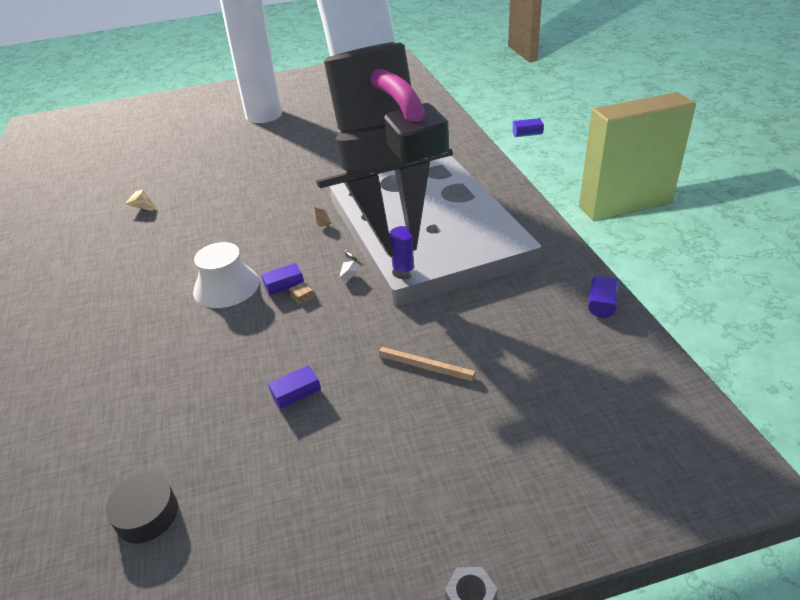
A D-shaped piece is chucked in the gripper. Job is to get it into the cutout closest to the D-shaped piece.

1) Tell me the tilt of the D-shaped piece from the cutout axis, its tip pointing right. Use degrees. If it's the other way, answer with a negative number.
0
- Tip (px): x=404, y=264
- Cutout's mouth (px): x=404, y=271
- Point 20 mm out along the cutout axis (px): x=403, y=253
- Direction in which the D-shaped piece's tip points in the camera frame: [0.08, 0.77, 0.64]
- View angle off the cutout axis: 53°
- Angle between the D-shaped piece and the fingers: 19°
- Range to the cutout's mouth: 57.7 cm
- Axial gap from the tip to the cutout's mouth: 7 mm
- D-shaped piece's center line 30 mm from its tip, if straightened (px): x=402, y=237
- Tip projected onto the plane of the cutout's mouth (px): x=404, y=271
